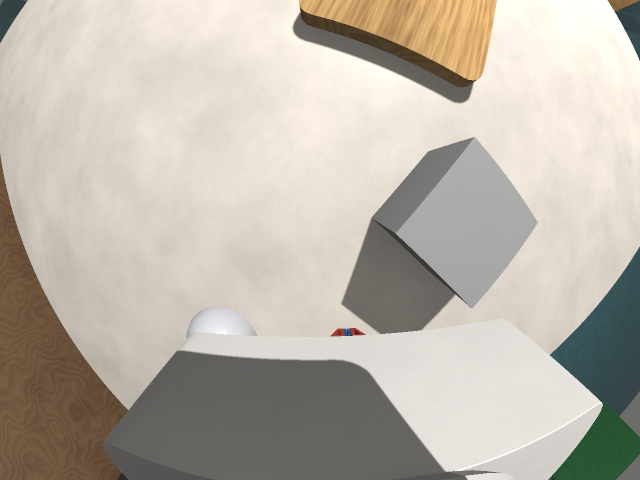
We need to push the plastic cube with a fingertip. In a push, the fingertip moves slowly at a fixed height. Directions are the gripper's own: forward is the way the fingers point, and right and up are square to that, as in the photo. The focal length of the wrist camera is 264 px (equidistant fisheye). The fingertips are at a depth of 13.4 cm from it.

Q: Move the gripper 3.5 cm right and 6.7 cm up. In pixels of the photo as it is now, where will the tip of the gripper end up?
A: [418, 203]

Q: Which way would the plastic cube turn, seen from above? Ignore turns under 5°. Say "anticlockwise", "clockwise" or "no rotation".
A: clockwise

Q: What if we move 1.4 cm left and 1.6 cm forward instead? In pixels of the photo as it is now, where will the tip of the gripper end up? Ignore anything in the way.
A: [321, 319]

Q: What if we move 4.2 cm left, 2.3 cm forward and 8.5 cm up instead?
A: [265, 172]
